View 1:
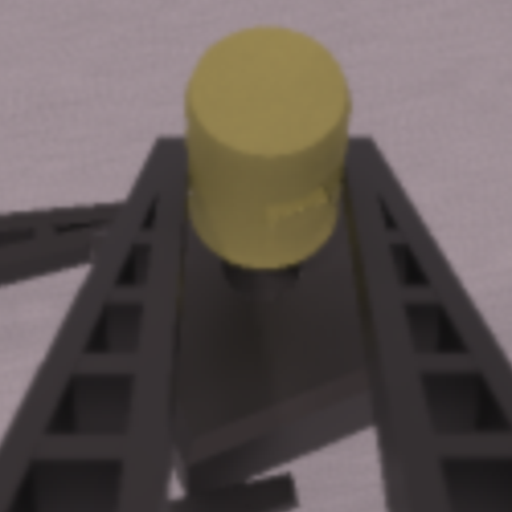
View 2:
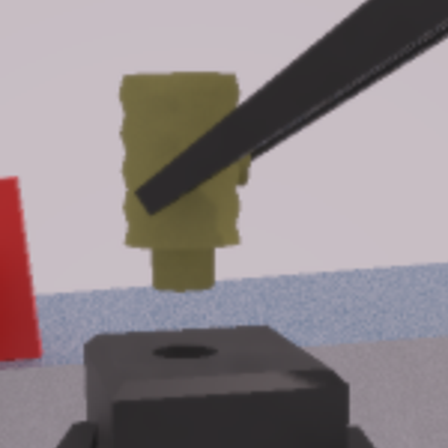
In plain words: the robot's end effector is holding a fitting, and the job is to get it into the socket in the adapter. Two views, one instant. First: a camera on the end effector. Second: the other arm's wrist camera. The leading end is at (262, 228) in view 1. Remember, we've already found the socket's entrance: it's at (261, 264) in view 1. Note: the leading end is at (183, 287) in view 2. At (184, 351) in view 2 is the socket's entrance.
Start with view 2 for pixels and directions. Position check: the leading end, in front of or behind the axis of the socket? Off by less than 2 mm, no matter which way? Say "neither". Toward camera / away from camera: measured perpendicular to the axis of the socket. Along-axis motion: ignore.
neither
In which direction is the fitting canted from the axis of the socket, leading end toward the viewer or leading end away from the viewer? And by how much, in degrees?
0°
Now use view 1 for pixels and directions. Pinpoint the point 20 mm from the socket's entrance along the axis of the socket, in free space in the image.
(264, 197)
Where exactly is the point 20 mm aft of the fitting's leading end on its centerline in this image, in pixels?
(265, 153)
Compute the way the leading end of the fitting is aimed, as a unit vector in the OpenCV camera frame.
[-0.02, 0.54, 0.84]
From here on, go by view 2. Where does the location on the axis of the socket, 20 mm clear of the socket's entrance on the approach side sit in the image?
(182, 236)
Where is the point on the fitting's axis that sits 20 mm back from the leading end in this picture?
(181, 167)
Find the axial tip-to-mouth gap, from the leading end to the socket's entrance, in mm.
11.3
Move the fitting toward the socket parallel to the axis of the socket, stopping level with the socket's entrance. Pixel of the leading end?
(184, 351)
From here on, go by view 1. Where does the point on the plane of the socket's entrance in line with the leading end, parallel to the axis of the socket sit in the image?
(261, 264)
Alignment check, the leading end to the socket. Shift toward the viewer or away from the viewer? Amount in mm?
0.0 mm
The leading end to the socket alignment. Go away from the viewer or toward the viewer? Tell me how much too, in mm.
0.0 mm
